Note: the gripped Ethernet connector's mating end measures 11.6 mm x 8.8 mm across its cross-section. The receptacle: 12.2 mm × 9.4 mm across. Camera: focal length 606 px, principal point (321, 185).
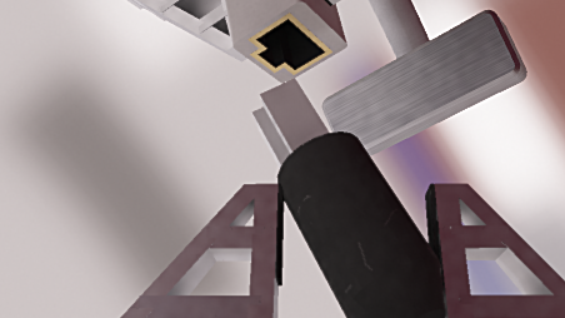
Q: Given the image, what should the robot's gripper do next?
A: Swing the gripped Ethernet connector's rear end 15° left and 6° away from the camera, pivoting on its tip. Twist it 27° counterclockwise, as seen from its rear end. Shift the gripped Ethernet connector 3.8 mm right and 1.9 mm toward the camera. Then guide it straight in.

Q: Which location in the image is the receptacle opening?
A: (291, 45)

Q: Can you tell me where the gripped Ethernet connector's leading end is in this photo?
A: (283, 107)

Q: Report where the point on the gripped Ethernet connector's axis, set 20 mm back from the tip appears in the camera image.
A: (333, 191)

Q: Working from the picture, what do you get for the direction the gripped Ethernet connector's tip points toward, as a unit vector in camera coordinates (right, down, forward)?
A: [-0.43, -0.73, 0.53]

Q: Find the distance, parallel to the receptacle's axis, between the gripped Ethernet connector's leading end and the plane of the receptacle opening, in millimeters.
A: 11.3 mm

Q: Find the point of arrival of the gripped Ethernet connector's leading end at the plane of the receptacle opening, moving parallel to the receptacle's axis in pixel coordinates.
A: (272, 57)

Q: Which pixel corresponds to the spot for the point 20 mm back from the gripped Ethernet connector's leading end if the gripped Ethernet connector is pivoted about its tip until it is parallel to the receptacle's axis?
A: (304, 208)

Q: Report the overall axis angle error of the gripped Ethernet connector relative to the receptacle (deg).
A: 16
